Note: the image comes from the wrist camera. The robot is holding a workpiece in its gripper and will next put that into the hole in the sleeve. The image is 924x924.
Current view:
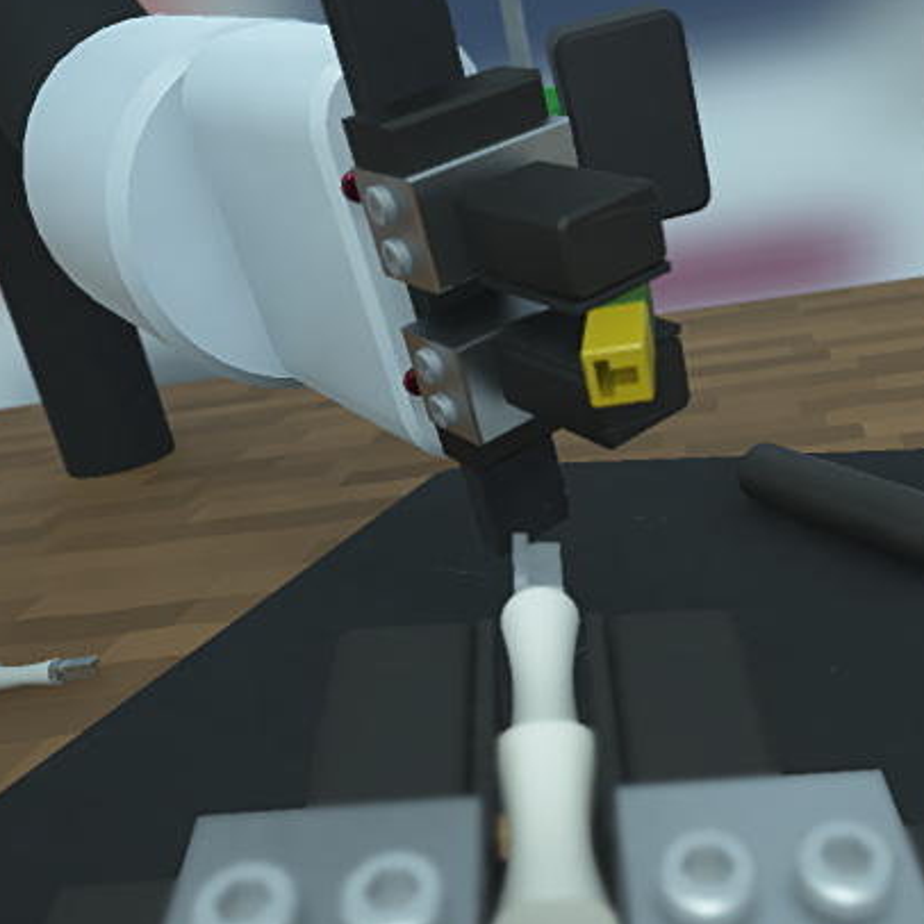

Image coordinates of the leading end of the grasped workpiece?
[536, 550]
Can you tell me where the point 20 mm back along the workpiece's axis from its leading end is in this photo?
[542, 672]
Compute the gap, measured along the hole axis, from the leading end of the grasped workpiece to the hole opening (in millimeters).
28.9
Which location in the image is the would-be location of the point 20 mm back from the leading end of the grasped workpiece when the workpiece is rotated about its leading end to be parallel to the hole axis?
[514, 676]
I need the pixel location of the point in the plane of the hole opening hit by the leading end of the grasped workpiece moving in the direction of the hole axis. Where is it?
[559, 420]
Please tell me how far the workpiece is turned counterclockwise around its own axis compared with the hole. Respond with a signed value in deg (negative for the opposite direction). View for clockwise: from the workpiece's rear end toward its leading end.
-10
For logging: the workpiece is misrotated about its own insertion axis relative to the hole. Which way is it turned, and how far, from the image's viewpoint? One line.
clockwise 10 degrees
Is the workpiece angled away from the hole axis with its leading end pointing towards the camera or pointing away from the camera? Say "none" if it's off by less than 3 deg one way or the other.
none
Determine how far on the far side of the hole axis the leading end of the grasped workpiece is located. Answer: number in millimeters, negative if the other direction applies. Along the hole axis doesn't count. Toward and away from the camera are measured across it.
7.2
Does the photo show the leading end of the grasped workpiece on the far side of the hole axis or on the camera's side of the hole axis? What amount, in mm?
7.2 mm to the far side
